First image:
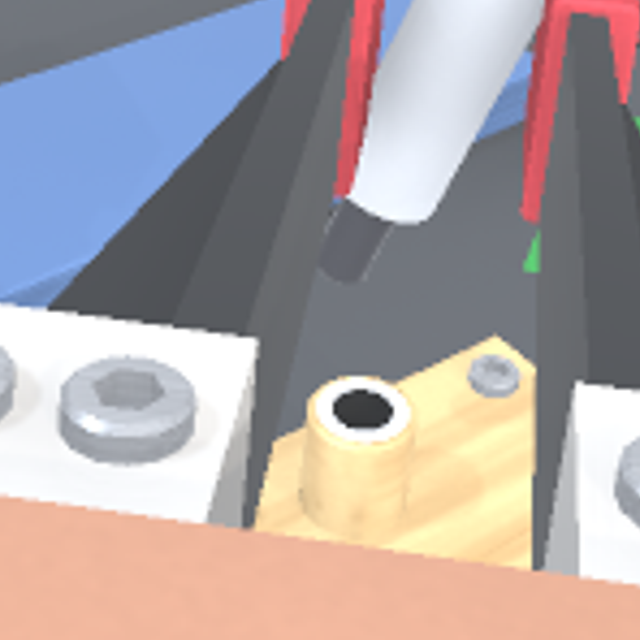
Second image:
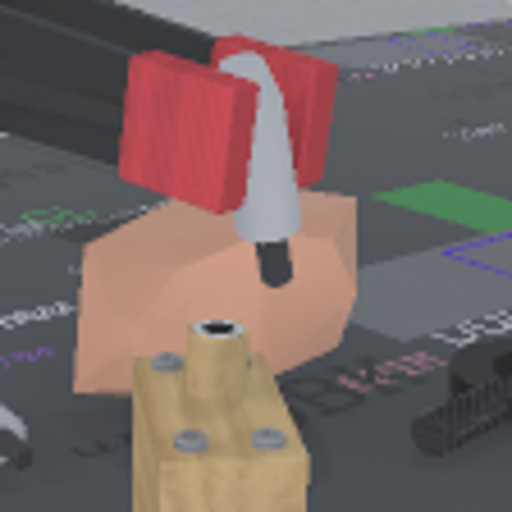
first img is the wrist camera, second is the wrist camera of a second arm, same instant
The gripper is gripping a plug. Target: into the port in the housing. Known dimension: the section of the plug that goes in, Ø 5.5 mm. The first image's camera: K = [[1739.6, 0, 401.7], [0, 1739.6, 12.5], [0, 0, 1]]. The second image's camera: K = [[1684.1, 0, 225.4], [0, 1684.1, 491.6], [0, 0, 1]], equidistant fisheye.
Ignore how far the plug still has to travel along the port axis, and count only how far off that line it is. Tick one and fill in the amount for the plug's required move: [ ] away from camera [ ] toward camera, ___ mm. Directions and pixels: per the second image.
Away from camera, 1.5 mm
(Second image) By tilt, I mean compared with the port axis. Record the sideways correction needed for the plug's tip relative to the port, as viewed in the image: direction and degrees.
Left, 10.0°
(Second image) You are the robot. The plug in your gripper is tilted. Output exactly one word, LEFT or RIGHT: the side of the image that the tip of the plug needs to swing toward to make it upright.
LEFT
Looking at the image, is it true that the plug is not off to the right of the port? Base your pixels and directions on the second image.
No
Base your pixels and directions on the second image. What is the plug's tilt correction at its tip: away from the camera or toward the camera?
The tip needs 15.9° toward the camera.
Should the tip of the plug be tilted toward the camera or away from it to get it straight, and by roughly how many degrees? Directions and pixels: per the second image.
Toward the camera, 15.9°
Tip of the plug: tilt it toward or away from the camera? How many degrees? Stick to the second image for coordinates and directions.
Toward, 15.9°
